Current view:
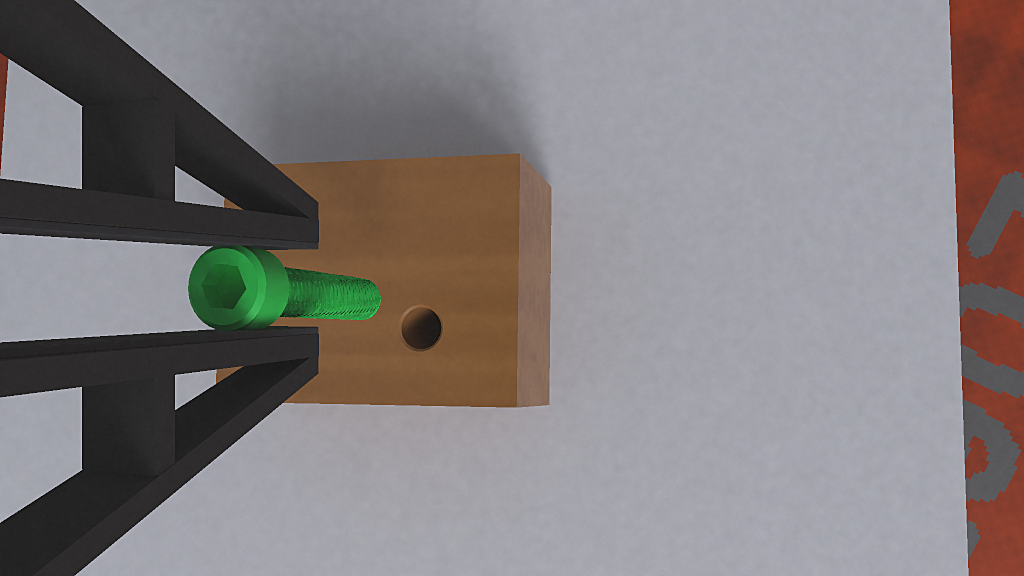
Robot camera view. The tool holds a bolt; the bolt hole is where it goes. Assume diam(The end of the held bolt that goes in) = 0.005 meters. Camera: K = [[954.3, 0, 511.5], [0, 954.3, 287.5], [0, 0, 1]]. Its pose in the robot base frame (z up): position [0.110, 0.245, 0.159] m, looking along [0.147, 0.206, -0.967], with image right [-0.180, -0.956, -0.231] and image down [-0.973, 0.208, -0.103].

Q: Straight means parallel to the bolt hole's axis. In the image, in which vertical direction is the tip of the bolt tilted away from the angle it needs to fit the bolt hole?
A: Up

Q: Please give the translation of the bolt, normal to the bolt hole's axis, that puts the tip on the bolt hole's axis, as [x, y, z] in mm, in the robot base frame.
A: [-3.3, -2.7, 0.0]

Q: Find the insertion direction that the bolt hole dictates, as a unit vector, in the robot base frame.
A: [0.00, 0.00, -1.00]

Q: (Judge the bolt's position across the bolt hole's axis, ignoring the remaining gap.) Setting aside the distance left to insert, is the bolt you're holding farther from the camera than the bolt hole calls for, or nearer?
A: Farther

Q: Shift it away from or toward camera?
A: Toward

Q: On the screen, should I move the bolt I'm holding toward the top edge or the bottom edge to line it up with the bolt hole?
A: bottom

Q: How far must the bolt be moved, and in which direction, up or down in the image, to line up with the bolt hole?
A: 1.9 mm down

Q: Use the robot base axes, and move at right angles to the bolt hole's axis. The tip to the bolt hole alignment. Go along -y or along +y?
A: -y

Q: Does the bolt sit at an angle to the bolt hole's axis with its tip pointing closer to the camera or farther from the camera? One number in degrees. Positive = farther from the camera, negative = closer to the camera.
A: -0.7
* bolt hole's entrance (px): (420, 328)
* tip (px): (362, 299)
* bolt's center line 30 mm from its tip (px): (223, 286)
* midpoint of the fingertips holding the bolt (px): (293, 288)
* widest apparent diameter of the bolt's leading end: 41 px
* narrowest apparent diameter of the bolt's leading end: 37 px
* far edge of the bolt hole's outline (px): (401, 323)
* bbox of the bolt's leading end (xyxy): [343, 278, 381, 319]
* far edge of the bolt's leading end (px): (344, 295)
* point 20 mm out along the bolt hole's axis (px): (360, 316)
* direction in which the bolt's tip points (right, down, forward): [0.25, 0.05, 0.97]
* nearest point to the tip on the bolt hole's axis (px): (388, 321)
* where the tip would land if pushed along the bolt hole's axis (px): (396, 307)
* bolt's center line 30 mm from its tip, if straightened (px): (231, 267)
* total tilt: 3.4°
